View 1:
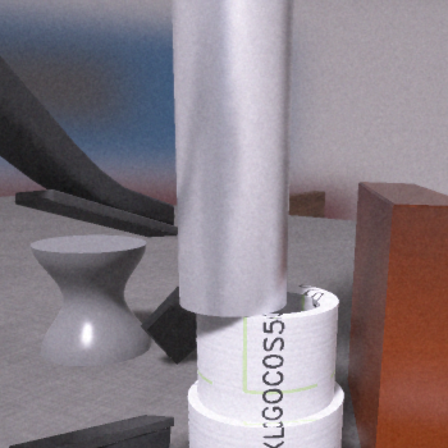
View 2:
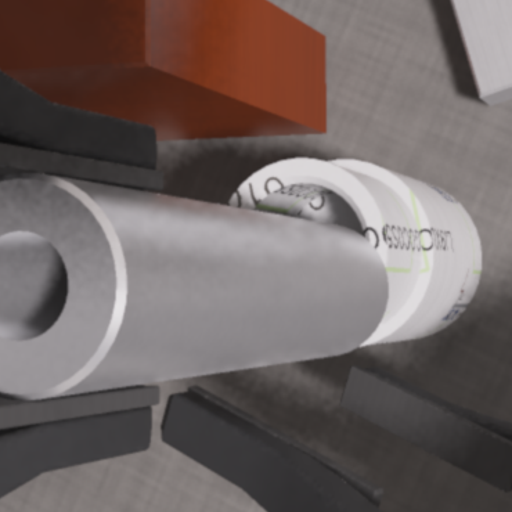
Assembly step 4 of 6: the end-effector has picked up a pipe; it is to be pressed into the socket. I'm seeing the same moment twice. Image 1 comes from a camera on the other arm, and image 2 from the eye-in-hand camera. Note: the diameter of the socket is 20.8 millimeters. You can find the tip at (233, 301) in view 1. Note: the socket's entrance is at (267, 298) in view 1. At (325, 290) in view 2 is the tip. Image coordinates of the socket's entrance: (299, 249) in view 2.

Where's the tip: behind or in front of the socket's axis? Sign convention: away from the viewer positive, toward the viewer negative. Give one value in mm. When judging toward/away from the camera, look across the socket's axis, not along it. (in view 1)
-3.7
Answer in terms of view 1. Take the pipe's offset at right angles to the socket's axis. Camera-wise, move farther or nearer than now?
Farther
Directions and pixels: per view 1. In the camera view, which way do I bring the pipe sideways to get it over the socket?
To the right
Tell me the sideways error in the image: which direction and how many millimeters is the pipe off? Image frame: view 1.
Left, 6.7 mm
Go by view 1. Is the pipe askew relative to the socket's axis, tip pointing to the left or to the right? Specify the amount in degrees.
0.1° left
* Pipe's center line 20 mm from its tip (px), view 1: (233, 196)
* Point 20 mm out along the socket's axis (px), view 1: (269, 196)
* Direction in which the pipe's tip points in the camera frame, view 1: [-0.04, 0.96, 0.27]
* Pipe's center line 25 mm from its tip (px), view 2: (261, 289)
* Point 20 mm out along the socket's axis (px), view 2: (247, 244)
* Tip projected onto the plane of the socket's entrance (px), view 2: (325, 290)
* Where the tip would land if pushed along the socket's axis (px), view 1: (233, 302)
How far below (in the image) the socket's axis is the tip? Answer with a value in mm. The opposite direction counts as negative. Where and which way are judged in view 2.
+6.0
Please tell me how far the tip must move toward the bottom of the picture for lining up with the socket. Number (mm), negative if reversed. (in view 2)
-6.0
